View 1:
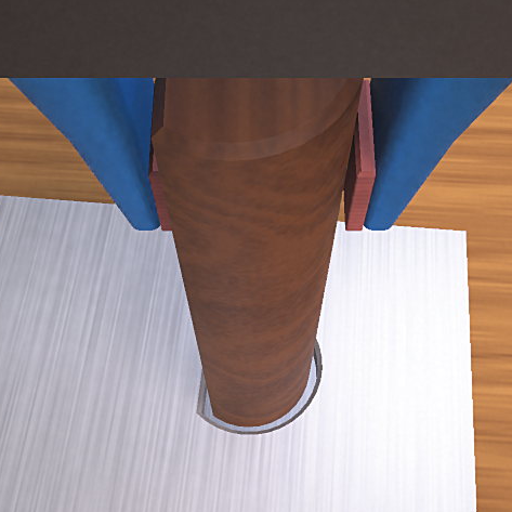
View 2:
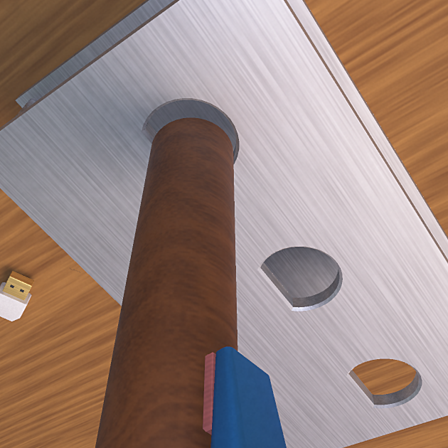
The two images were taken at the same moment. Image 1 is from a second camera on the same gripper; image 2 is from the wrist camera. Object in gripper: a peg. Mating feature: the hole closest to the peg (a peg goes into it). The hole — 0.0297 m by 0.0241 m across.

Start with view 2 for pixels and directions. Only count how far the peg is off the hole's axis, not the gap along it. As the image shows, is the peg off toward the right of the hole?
Yes
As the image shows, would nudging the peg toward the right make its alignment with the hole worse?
Yes
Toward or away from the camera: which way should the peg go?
Toward the camera
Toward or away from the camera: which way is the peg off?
Away from the camera
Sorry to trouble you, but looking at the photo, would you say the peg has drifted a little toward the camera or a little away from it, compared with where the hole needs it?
away
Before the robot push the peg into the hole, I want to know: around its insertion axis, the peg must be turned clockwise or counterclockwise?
Clockwise
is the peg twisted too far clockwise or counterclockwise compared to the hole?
counterclockwise
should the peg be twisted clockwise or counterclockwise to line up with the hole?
clockwise
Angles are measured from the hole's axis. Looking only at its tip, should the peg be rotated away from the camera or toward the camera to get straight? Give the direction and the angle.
Away from the camera, 3°
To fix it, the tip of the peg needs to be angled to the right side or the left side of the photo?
It needs to be angled to the right side.
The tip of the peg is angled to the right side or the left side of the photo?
It is angled to the left side.
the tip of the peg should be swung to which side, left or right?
right
